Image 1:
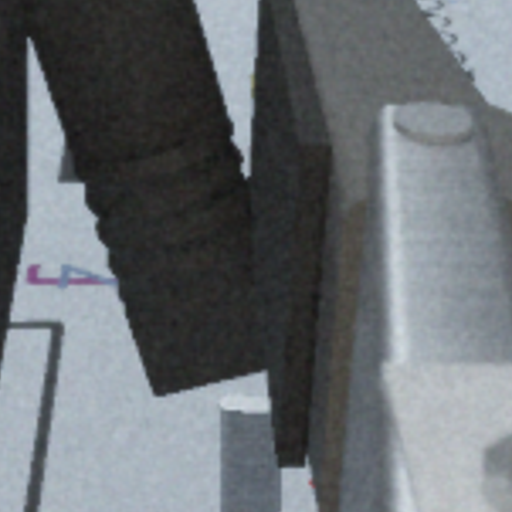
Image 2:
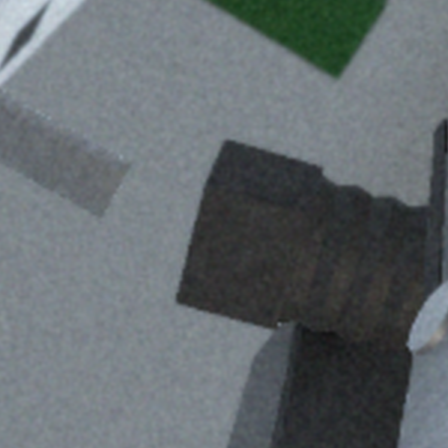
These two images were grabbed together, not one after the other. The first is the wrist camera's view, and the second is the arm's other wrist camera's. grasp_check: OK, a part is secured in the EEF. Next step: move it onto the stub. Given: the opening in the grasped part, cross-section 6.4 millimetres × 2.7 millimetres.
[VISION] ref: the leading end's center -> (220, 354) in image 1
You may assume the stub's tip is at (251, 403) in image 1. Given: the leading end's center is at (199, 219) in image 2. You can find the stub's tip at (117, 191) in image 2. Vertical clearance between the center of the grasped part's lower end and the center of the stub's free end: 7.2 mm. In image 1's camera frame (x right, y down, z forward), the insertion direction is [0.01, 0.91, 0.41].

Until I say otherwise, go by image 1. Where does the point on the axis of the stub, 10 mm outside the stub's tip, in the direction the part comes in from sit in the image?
(251, 313)

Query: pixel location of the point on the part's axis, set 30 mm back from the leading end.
(124, 58)

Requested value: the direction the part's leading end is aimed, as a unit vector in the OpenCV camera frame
[0.27, 0.88, 0.38]

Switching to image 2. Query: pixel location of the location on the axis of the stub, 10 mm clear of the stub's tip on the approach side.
(218, 247)

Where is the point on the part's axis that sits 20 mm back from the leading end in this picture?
(420, 282)

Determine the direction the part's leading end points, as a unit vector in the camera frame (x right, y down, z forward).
[-0.95, -0.28, -0.14]

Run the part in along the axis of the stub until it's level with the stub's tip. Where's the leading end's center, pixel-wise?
(124, 178)

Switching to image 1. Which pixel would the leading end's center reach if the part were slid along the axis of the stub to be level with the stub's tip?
(221, 418)

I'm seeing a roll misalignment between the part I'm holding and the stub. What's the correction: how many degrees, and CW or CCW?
6° CW

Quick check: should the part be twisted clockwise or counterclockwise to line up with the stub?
clockwise

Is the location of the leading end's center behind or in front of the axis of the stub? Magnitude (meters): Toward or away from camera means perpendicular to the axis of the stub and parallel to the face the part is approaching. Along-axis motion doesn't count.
In front, 0.002 m

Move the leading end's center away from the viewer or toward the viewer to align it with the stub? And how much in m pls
Away, 0.002 m

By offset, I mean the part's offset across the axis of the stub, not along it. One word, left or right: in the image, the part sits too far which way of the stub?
left

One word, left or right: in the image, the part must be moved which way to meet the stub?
right

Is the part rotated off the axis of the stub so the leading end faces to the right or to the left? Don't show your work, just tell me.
Right

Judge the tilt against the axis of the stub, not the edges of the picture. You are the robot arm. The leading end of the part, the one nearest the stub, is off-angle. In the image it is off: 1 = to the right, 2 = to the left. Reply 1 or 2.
1
